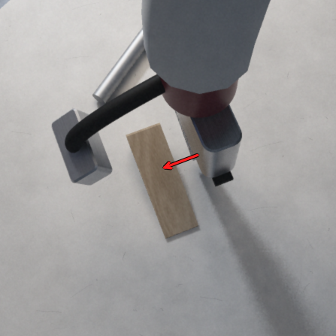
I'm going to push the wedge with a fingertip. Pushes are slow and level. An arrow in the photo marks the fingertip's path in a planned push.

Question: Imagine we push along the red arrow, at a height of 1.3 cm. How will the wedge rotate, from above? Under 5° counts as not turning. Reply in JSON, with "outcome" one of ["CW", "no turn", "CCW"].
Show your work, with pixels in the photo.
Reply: The push goes from [197, 155] to [164, 167].
In the photo, it goes mostly left.
The center of mass is at [157, 169].
The push's line passes through the center of mass.
Pushing left, through the center of mass, slides it with almost no turn.
Answer: {"outcome": "no turn"}
